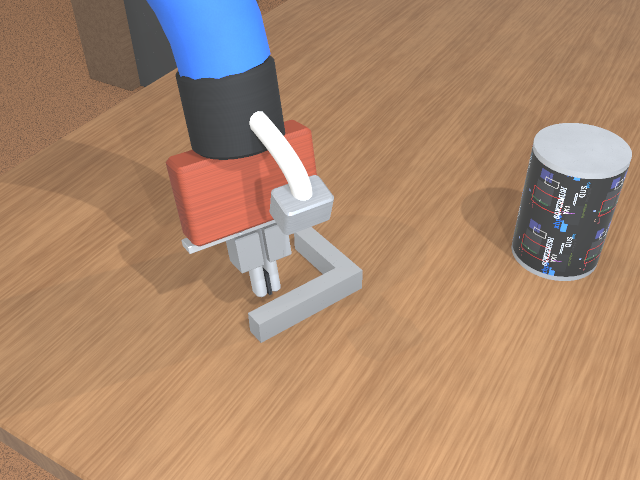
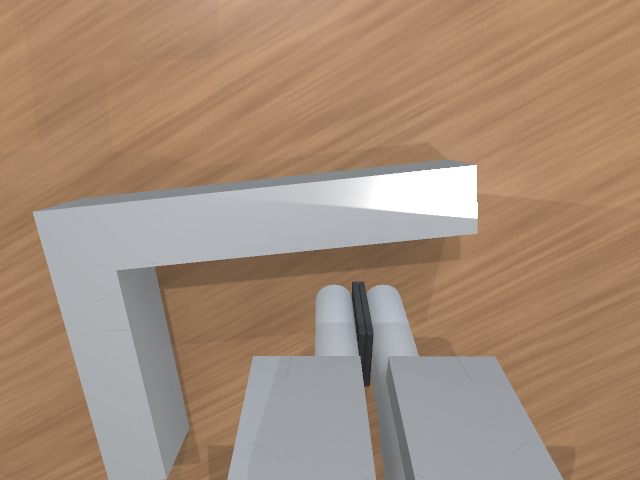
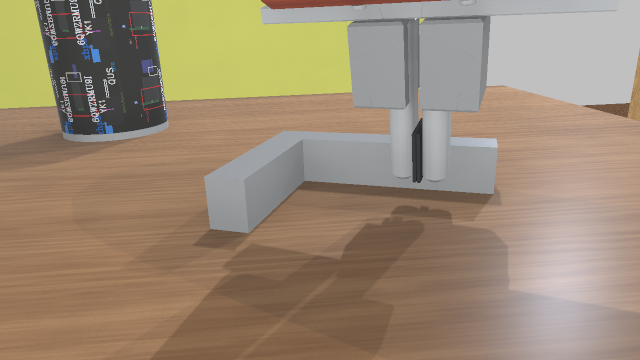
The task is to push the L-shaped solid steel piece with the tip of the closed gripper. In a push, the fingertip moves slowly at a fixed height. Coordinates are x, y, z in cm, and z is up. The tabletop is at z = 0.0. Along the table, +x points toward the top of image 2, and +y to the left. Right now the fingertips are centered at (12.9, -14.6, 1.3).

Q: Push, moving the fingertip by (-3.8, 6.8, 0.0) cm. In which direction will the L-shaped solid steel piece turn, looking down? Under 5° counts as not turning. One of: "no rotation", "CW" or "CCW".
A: CW
